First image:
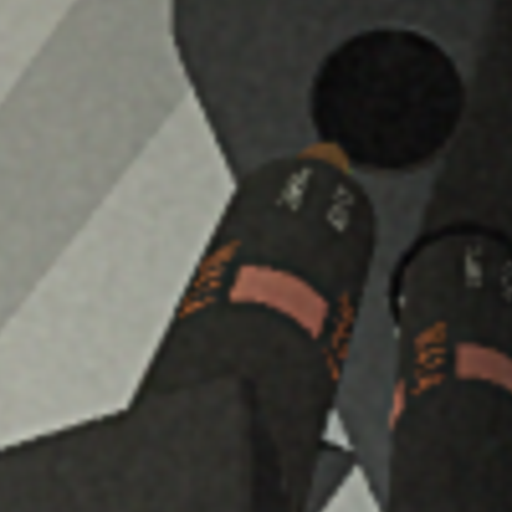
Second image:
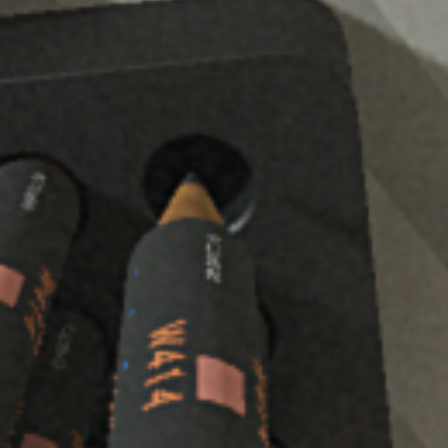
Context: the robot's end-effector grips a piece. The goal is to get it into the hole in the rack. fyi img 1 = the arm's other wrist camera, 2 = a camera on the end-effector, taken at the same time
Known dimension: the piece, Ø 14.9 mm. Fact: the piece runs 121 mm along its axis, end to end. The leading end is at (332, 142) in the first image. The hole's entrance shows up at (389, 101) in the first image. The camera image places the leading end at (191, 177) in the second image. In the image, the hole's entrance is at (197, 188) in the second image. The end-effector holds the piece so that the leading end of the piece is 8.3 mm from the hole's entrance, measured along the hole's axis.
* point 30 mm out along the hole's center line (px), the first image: (379, 206)
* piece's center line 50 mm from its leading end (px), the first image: (264, 325)
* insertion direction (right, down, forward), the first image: [0.13, -0.52, 0.84]
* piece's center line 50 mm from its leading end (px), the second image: (189, 391)
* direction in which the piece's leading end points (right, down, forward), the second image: [-0.05, -0.24, 0.97]
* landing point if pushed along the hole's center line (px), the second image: (195, 151)
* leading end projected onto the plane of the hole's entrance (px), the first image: (337, 116)
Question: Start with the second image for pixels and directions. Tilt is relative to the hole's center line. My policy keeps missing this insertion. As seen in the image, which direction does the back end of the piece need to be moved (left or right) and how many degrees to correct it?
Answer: Left, 3 degrees
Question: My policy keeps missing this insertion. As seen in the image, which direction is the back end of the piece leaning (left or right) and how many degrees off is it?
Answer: Right, 3 degrees
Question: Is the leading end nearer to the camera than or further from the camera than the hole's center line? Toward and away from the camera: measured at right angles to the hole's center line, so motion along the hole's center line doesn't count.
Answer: nearer
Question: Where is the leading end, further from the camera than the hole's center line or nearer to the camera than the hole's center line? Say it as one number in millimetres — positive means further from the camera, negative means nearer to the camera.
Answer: -6.0
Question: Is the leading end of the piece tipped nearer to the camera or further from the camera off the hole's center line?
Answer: further
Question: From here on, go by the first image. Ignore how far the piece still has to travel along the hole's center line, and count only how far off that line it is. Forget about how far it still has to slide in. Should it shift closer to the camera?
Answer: Yes
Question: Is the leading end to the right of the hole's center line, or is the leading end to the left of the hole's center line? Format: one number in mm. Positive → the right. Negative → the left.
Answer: -5.6
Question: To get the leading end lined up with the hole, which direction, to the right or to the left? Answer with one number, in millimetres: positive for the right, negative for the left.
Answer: 5.6
